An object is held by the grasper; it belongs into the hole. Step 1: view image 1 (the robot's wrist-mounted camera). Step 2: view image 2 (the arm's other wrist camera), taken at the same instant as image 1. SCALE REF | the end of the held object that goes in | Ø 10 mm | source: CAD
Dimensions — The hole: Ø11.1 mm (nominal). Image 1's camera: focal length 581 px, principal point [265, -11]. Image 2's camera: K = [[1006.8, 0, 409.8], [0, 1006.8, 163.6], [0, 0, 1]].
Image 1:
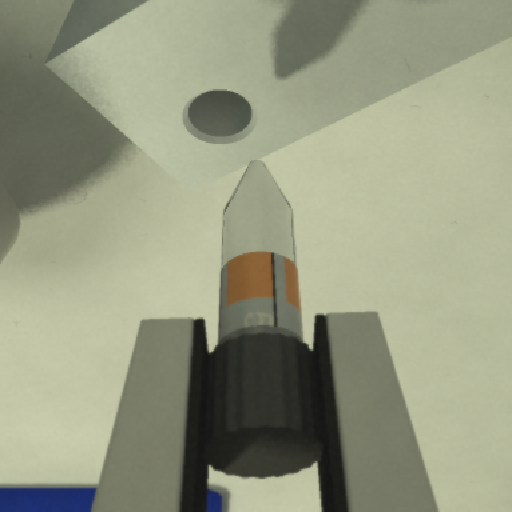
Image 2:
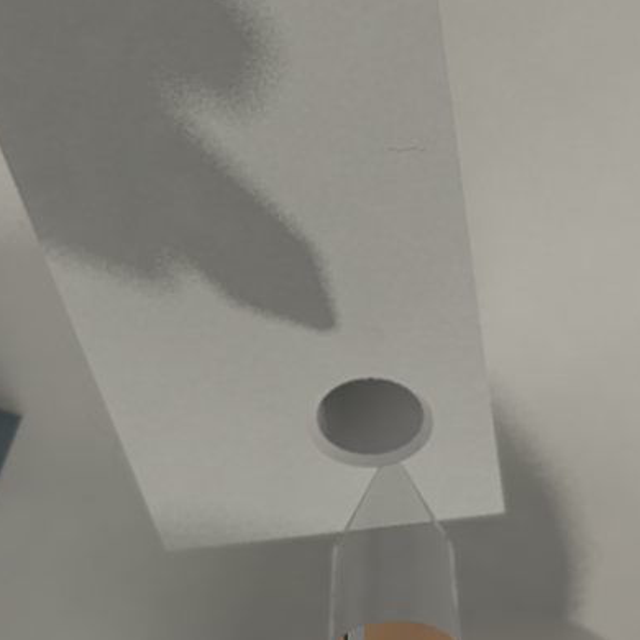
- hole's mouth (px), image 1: [220, 117]
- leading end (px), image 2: [391, 470]
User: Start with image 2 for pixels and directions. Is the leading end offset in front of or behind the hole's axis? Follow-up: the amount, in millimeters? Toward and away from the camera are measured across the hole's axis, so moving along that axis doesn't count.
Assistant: in front, 6 mm
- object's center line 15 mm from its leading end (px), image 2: [394, 624]
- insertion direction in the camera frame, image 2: [-0.03, -0.53, 0.85]
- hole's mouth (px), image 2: [370, 424]
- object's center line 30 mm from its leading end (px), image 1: [261, 376]
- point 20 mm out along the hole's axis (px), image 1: [215, 217]
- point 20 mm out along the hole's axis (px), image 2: [369, 599]
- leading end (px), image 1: [256, 165]
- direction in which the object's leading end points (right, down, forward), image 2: [-0.03, -0.53, 0.85]
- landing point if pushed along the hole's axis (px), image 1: [255, 114]
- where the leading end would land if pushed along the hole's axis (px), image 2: [389, 381]
